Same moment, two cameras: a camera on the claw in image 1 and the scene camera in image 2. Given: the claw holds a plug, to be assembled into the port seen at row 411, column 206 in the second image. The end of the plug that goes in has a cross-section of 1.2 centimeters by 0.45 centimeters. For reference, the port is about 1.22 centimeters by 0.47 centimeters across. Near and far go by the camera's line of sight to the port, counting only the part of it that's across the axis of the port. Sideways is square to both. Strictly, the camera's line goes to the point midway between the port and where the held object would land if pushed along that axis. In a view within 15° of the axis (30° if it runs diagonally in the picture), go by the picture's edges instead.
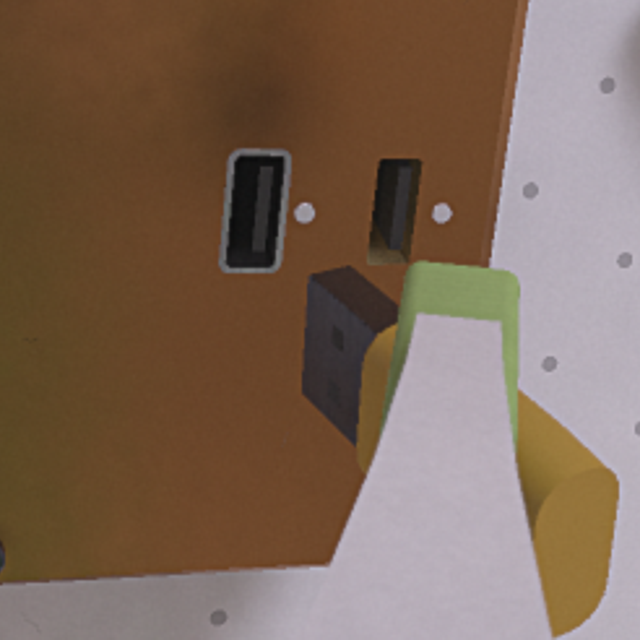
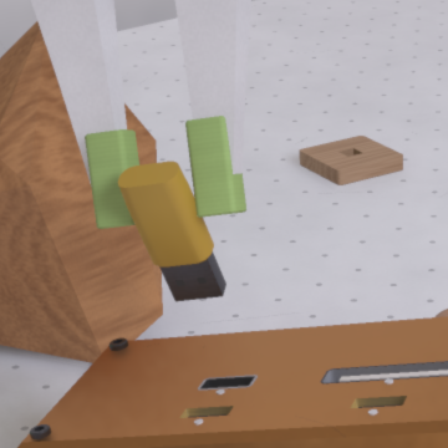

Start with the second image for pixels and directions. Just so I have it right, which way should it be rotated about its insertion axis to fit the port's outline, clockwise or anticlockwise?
Clockwise
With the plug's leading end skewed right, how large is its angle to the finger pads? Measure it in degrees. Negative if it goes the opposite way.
0
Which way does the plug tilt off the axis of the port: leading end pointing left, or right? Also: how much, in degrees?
8° right
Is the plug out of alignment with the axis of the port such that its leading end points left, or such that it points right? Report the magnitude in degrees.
8° right
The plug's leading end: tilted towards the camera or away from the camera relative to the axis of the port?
Away
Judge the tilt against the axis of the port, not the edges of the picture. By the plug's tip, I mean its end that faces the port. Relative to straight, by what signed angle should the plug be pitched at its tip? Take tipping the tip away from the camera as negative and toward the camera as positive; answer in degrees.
+18°
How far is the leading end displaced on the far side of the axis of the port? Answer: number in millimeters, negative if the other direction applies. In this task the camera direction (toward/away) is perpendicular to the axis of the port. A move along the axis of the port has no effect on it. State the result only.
11.0
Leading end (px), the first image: [325, 328]
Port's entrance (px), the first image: [394, 212]
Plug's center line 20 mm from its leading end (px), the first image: [452, 445]
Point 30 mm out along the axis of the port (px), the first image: [474, 360]
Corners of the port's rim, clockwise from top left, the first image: [379, 158], [422, 159], [409, 264], [366, 264]
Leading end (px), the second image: [201, 293]
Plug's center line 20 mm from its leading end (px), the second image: [171, 227]
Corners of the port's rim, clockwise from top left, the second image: [186, 408], [234, 405], [227, 415], [178, 418]
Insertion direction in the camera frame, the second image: [0.20, 0.89, 0.41]
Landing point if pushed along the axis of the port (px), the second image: [225, 387]
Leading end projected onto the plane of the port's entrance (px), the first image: [279, 209]
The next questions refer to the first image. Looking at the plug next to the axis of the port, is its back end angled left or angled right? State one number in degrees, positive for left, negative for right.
-17
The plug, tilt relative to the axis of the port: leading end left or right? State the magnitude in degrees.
17° left
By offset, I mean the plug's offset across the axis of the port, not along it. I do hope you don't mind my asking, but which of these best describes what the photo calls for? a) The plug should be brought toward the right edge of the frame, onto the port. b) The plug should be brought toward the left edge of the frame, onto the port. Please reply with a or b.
a
